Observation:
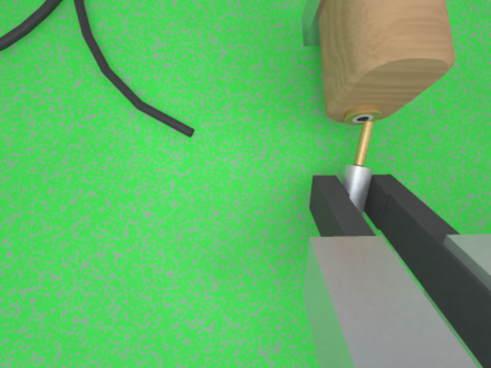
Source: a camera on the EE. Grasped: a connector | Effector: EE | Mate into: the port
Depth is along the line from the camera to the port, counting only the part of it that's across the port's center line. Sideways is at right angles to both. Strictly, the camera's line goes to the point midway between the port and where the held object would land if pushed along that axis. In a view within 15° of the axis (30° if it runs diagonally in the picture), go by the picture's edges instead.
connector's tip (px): (368, 120)
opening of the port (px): (362, 118)
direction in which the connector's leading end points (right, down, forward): [0.16, -0.98, -0.14]
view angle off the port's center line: 68 degrees
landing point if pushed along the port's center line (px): (368, 119)

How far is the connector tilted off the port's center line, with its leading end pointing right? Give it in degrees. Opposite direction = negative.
17

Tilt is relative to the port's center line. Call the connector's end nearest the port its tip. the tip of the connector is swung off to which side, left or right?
right

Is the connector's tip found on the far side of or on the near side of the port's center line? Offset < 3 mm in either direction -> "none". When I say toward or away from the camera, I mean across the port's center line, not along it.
none

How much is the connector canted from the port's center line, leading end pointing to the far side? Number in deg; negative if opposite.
-12
